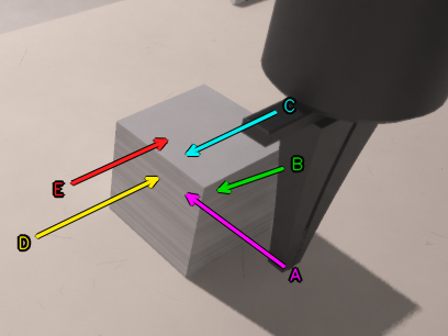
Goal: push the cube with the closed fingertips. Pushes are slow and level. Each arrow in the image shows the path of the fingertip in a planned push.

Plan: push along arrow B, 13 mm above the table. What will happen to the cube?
It slides along with almost no turn.
